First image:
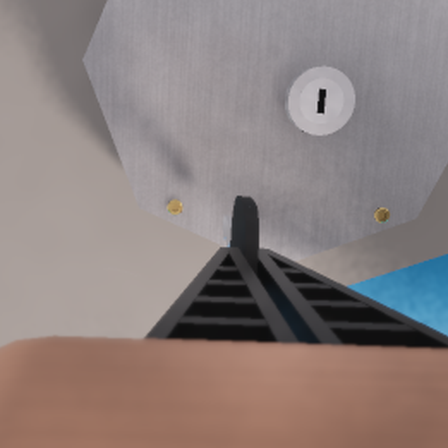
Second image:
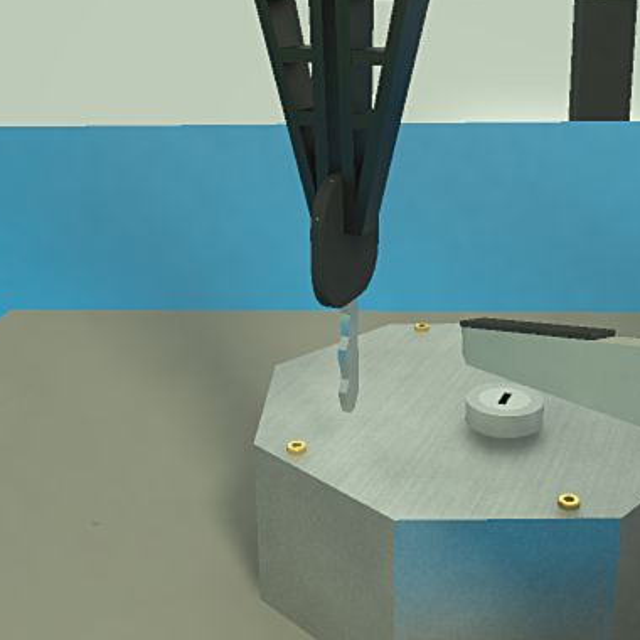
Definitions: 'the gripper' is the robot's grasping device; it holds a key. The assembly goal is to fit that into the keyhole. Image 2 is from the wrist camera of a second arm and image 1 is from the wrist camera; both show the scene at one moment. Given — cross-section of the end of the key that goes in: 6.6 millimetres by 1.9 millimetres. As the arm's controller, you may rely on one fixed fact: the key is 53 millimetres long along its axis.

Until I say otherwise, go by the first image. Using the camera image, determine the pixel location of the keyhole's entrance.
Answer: [321, 101]
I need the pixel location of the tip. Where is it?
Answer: [226, 224]
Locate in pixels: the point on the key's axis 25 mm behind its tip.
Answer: [235, 244]
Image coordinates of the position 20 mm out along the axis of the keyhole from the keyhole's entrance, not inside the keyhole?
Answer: [339, 102]
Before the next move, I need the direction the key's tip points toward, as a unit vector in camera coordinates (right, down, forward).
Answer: [-0.01, -0.25, 0.97]
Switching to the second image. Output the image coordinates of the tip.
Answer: [348, 410]
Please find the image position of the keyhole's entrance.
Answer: [504, 398]
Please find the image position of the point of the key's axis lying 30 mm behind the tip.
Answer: [347, 278]
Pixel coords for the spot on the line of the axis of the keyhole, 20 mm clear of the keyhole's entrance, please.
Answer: [507, 321]
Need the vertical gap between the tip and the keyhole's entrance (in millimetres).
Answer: 8.2 mm
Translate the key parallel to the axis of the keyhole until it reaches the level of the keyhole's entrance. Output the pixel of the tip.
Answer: [349, 444]
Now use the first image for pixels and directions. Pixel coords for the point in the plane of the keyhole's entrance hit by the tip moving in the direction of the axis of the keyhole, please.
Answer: [223, 219]
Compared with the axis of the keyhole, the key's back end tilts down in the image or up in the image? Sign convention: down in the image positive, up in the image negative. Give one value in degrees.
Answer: 0
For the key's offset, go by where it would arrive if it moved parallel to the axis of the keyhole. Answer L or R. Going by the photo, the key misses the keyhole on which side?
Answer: L
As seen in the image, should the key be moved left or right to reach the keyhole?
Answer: Right
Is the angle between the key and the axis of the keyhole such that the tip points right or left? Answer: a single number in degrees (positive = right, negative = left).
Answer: 0
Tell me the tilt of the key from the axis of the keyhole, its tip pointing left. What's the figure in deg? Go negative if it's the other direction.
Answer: 0
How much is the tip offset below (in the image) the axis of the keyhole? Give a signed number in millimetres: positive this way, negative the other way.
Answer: 33.9
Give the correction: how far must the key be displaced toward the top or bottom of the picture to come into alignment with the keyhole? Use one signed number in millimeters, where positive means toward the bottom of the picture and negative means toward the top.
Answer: -33.9 mm
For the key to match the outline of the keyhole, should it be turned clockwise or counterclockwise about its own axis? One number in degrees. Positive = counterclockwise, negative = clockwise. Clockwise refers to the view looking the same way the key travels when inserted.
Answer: 0
